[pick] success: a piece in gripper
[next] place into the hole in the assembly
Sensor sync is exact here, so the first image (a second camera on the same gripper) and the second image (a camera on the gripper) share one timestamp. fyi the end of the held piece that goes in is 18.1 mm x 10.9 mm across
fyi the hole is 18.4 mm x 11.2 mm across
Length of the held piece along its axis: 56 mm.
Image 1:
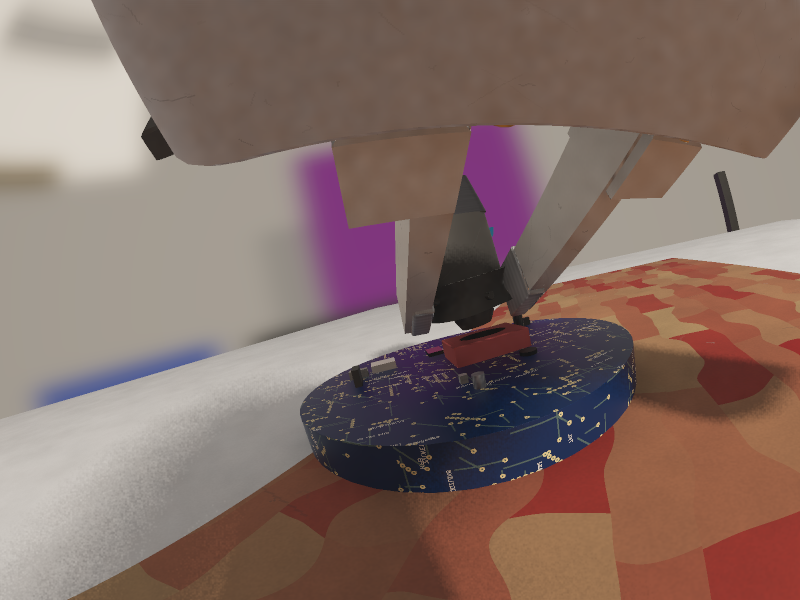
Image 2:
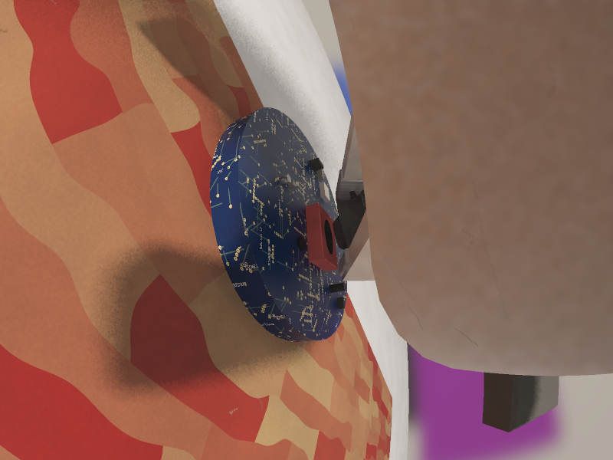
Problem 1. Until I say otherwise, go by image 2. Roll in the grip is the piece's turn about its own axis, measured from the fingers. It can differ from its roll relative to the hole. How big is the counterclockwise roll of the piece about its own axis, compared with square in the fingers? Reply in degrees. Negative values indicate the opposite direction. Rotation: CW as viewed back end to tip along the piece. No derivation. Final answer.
24

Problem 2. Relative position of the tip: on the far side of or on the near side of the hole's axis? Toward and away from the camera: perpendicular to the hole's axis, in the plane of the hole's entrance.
Far side

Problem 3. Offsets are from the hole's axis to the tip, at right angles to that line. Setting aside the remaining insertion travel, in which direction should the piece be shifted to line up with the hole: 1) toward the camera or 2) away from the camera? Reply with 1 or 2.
1

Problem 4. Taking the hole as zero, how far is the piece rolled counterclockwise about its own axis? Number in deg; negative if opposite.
24
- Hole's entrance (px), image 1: (482, 333)
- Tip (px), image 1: (477, 324)
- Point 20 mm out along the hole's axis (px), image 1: (470, 281)
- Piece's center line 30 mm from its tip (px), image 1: (456, 247)
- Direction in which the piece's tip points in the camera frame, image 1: [0.28, 0.96, 0.05]
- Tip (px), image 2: (336, 235)
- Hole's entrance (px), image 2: (328, 236)
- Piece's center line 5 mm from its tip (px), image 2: (346, 232)
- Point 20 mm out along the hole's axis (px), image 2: (368, 227)
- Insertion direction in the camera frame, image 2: [-0.91, 0.23, 0.36]
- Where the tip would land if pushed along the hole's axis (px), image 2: (330, 236)
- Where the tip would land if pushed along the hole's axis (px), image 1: (479, 333)
